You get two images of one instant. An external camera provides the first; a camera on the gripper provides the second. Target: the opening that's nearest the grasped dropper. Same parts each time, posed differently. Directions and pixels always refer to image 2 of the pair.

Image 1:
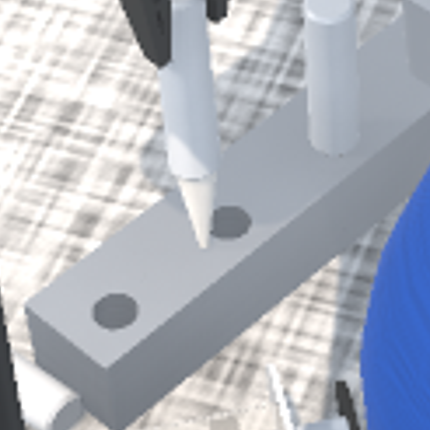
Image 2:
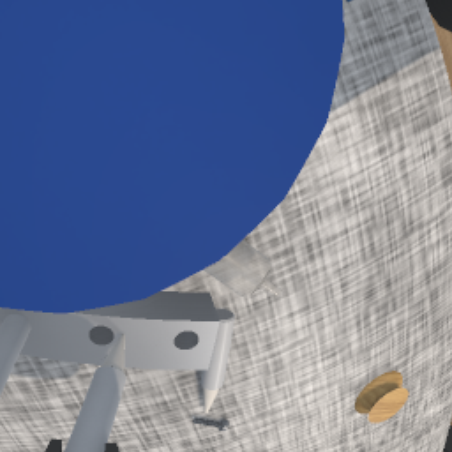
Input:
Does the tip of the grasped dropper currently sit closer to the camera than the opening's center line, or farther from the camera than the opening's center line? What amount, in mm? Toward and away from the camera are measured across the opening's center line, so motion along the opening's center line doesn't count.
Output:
1.4 mm closer
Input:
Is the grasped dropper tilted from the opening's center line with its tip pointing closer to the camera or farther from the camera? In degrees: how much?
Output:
11 deg closer
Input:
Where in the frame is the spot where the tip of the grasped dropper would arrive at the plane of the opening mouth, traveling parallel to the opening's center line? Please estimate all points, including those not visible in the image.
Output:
[123, 335]
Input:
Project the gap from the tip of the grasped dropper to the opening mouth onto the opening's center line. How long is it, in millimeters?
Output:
0.4 mm

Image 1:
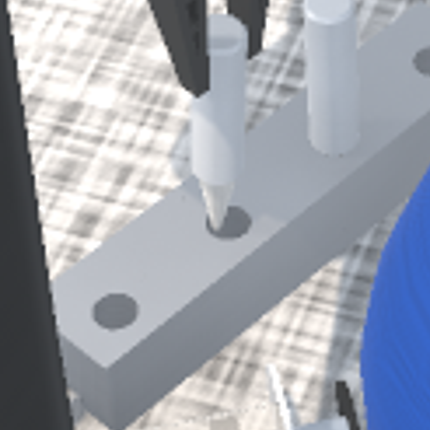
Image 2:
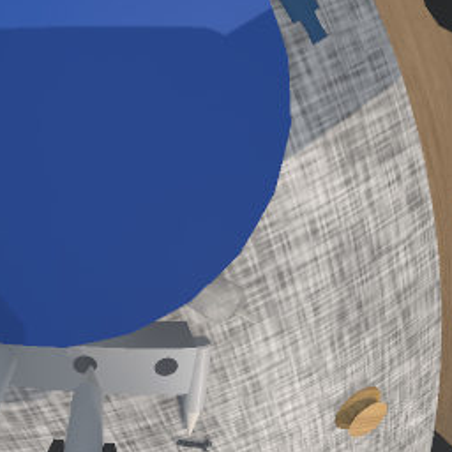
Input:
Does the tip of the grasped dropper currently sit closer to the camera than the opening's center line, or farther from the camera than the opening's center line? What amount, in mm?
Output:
1.1 mm farther
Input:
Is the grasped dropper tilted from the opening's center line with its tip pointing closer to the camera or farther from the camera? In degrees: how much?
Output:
6 deg farther
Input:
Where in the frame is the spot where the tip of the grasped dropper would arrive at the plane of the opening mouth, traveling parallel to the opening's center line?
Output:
[90, 367]
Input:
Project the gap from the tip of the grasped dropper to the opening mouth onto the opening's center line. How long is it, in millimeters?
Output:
0.3 mm
